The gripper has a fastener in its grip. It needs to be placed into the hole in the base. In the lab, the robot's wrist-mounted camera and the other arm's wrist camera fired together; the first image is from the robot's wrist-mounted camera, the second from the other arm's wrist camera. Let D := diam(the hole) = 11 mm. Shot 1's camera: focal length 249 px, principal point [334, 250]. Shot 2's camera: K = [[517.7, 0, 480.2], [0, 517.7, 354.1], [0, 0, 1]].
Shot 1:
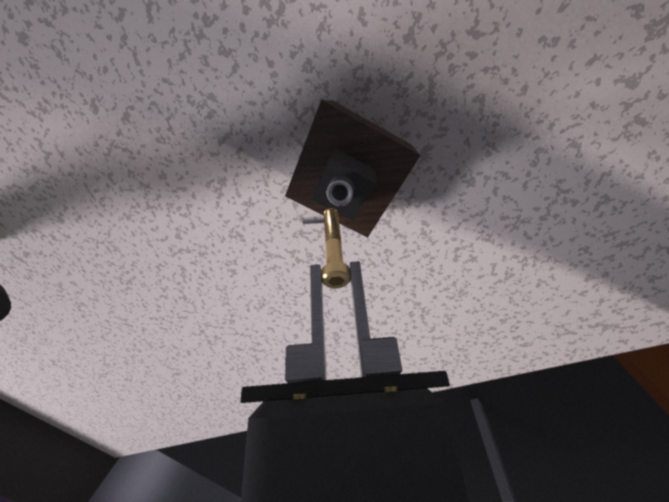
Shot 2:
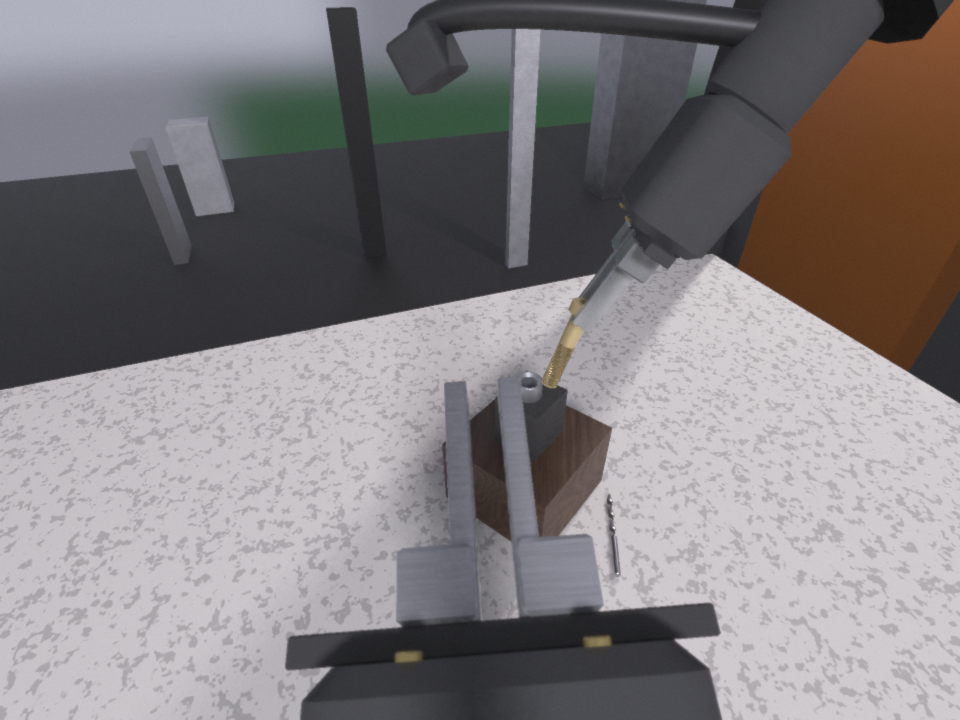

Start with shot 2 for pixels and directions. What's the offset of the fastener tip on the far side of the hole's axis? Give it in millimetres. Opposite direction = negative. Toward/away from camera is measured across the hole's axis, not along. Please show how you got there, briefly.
Shot 2: tip at [548, 383], hole at [528, 380]
Shot 1: tip at [331, 213], hole at [339, 193]
Let g be the gap along the axis, d the offset away from shot 2's camera, and s the offset to the right in shot 2
s ≈ 12.2 mm
In shot 2 it looks -1.2 mm out along the axis: 0.77 g + 0.64 d - 0.02 s = -1.2
In shot 1 it looks -0.7 mm across the axis (right is positive): 0.91 d + 0.41 s = -0.7
Solving: g = 4.0 mm, d = -6.3 mm
=> -6.3

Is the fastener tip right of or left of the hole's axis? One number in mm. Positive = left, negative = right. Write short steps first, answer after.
Tip at [548, 383], hole at [528, 380]
Gap along the axis ≈ 3.9 mm
Pushed straight in, it lands at [548, 388]
Its miss has a component of 20.0 px right
Scale that way ≈ 1.65 px/mm
Offset = 20.0 / 1.65 = 12.1 mm
=> -12.1

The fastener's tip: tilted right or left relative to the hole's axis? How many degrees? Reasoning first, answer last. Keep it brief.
Tip at [548, 383]
30 mm back along its center line: [568, 341]
If it were straight, that would be at [552, 342]
The difference has a component of 15.7 px right
At about 1.77 px/mm, that's 15.7 / 1.77 = 8.9 mm
Its back end leans asin(8.9 / 30) = 17° that way, so its tip points left
=> Left, 17 deg

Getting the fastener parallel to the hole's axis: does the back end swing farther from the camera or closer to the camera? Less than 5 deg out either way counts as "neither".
Closer

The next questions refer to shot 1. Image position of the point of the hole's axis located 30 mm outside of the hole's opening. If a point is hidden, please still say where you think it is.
[333, 210]

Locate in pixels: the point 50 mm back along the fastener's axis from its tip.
[335, 273]

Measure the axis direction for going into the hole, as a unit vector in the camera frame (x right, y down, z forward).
[0.14, -0.51, 0.85]

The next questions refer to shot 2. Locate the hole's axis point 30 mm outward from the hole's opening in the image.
[531, 340]

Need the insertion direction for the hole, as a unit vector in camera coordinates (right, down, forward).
[0.00, 0.80, 0.60]

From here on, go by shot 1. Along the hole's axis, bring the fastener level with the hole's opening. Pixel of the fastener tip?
[331, 211]
